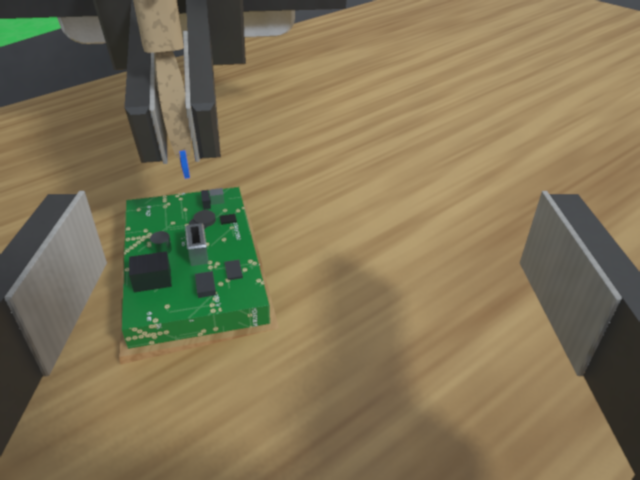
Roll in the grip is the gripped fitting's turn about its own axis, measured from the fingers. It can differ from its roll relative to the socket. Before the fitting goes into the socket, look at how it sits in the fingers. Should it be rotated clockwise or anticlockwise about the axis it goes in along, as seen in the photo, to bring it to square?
It should be rotated clockwise.
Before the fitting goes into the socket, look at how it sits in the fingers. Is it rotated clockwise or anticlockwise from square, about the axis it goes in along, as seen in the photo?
It's rotated anticlockwise from square.
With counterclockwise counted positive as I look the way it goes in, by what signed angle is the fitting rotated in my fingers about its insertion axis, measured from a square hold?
8.8°
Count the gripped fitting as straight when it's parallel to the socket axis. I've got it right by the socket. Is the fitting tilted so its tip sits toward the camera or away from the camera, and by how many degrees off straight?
Tip toward the camera, 9.7°
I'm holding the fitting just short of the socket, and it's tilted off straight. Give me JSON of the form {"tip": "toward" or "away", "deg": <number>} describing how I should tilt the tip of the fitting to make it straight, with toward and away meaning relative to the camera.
{"tip": "away", "deg": 9.7}
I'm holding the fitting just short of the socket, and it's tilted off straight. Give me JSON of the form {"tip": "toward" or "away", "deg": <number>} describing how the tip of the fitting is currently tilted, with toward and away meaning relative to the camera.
{"tip": "toward", "deg": 9.7}
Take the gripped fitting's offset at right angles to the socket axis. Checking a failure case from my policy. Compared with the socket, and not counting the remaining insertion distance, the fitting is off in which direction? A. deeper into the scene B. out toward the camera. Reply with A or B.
A
